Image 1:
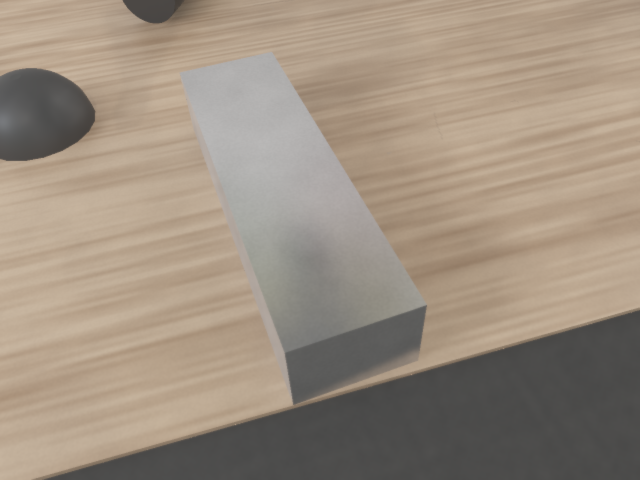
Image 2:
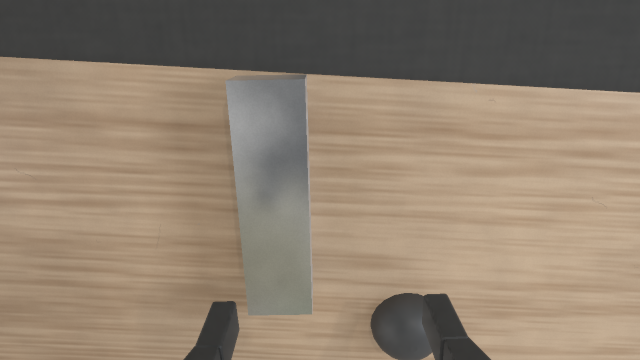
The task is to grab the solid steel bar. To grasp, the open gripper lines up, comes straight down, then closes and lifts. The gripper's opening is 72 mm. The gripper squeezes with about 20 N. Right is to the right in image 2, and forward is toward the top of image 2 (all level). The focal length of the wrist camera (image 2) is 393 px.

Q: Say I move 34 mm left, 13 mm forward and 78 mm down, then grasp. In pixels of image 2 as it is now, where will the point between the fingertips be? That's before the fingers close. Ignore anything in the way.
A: (267, 202)

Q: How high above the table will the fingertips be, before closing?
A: 10 mm

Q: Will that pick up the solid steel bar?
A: Yes.

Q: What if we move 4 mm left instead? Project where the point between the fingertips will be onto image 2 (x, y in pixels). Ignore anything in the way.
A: (319, 312)

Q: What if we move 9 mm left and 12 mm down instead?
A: (308, 293)
